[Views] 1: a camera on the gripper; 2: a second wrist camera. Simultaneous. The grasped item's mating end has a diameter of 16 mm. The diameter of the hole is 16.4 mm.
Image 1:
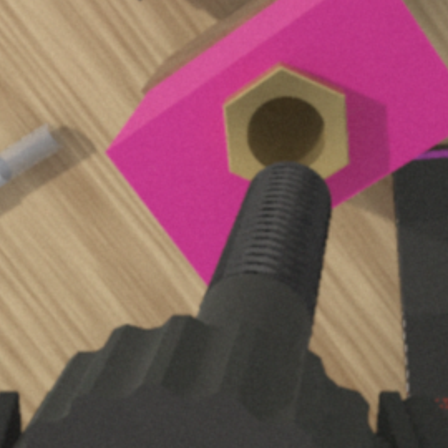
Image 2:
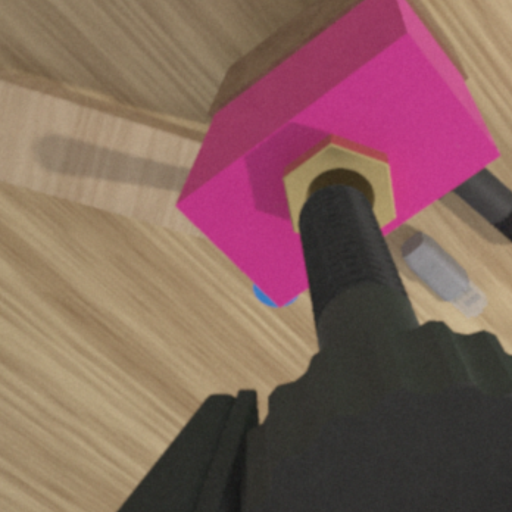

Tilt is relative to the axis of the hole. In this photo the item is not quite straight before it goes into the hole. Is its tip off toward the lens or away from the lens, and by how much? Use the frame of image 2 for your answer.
Away from the lens, 4.8°
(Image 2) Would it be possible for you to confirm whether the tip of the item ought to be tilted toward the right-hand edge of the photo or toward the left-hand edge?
It ought to be tilted toward the right-hand edge.
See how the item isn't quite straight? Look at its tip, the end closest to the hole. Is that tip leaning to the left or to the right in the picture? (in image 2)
Left
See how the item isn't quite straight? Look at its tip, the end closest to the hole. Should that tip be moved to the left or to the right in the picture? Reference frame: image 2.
Right
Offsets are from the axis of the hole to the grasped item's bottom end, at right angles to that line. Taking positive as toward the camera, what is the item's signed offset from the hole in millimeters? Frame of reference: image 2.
+6.4 mm
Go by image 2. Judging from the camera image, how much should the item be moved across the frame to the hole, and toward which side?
1.0 mm toward the right
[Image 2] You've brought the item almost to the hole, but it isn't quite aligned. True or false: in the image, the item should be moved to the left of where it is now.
False
